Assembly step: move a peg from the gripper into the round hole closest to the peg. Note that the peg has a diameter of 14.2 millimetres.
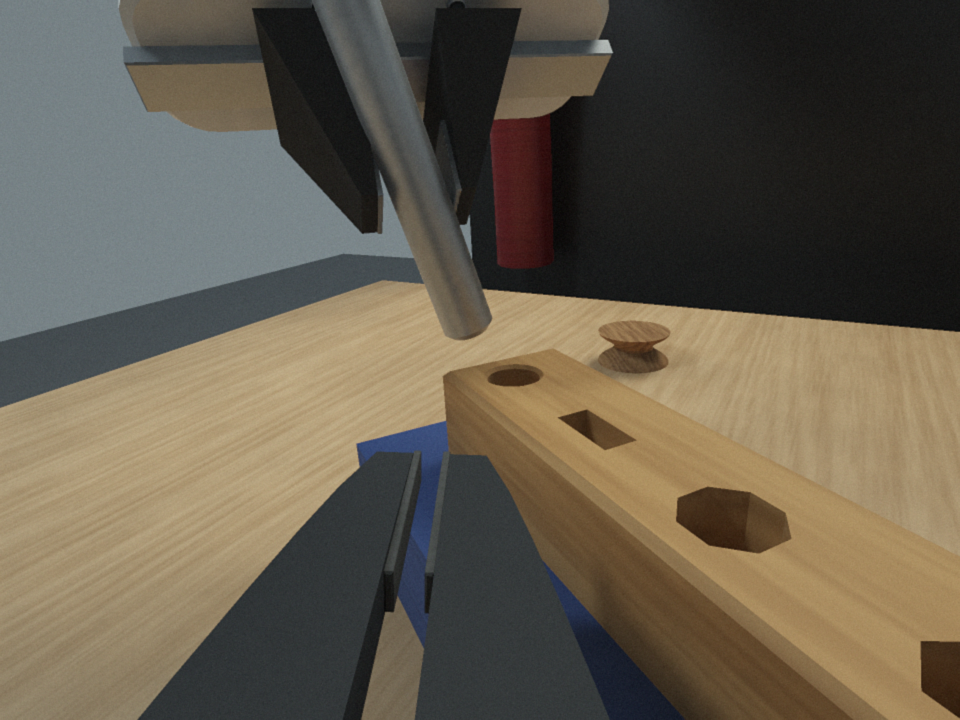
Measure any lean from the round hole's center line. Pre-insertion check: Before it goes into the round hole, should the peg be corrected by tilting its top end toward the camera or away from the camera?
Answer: Its top end should be tilted 4.9° away from the camera.

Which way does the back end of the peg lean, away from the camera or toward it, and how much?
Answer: Toward the camera, 4.9 degrees.

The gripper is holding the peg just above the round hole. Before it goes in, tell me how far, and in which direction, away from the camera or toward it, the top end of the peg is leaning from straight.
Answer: 4.9 degrees, toward the camera

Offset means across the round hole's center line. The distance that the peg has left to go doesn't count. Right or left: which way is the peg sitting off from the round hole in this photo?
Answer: left

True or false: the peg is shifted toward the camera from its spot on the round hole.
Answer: False

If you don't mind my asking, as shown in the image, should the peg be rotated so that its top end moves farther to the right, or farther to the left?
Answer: Its top end should move 15.8° farther to the right.

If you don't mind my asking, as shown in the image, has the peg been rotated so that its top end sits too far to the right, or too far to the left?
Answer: Its top end sits 15.8° too far to the left.
